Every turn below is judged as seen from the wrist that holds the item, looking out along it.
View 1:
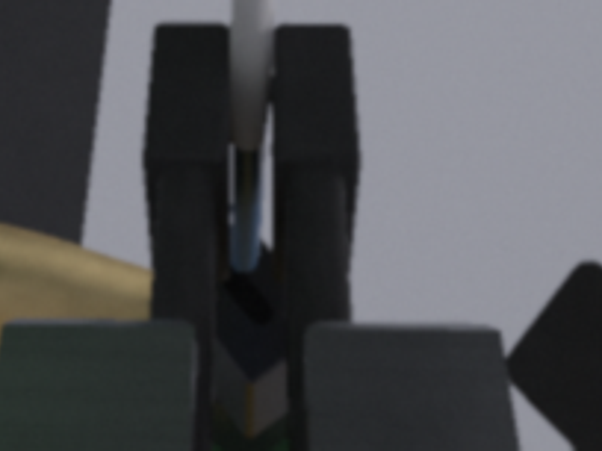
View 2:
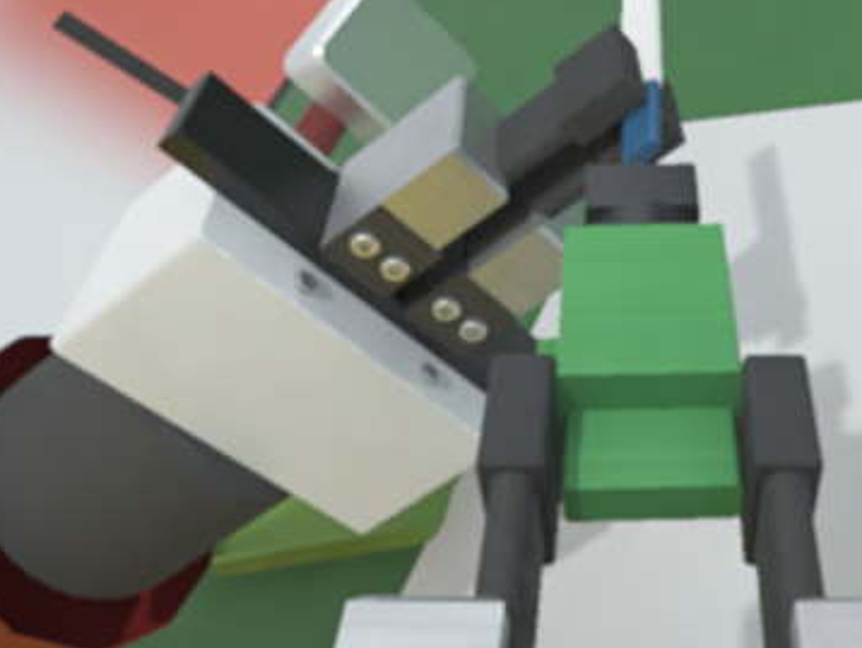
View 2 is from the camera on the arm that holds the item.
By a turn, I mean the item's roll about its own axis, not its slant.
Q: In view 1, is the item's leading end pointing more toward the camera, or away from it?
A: toward
